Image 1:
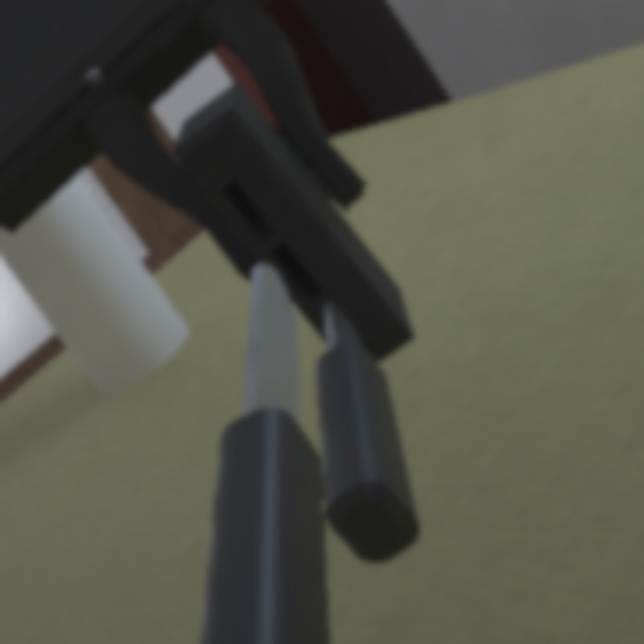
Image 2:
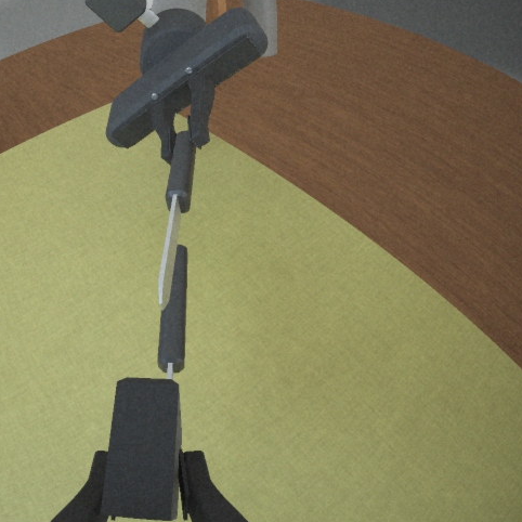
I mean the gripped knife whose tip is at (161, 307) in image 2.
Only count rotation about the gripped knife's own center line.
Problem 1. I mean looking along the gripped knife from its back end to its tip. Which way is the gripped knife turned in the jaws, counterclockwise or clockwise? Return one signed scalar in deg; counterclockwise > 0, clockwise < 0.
+30
